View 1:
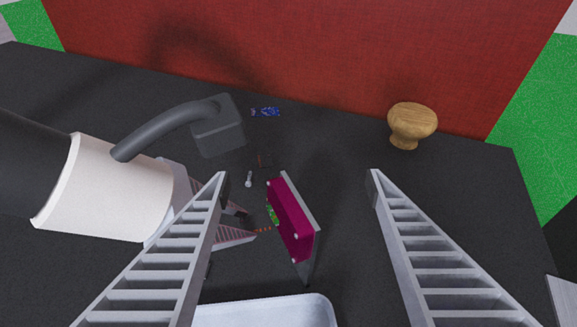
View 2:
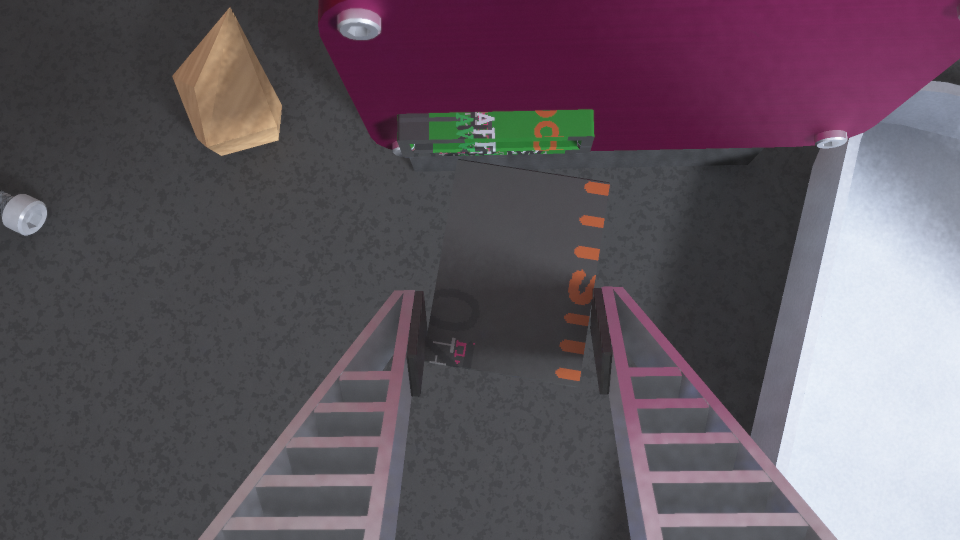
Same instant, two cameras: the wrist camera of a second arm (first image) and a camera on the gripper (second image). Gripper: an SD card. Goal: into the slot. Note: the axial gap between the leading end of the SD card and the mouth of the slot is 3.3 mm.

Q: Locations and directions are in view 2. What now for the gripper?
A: Tilt the SD card's back end 10° right and 4° to the near side, pivoting on its leading end. Shift the SD card 5.8 mm left and 2.6 mm to the near side. Then slide it straight in.
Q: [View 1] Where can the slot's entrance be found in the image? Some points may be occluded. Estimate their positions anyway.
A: [270, 214]
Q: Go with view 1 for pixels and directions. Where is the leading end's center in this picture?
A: [269, 220]
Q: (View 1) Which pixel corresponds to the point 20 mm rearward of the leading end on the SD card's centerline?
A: [251, 224]
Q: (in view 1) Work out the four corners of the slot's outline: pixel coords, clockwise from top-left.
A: [266, 205], [274, 222], [274, 224], [266, 207]
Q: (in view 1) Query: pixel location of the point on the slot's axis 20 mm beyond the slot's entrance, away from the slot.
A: [253, 219]
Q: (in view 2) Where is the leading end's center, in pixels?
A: [533, 171]
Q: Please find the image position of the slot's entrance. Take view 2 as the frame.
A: [495, 146]
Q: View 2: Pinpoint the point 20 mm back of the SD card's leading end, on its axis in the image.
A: [512, 297]
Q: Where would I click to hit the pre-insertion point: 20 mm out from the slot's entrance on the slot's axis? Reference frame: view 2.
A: [497, 274]
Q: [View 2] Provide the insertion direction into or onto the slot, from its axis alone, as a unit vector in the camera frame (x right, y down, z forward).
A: [-0.01, -0.98, 0.18]
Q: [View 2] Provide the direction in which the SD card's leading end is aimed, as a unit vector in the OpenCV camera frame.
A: [0.17, -0.98, 0.10]
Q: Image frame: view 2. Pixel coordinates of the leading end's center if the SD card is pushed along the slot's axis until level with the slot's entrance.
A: [532, 151]
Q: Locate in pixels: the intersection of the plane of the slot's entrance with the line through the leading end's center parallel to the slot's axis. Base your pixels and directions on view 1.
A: [272, 219]
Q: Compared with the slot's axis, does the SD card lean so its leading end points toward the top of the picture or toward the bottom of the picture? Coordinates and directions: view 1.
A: down
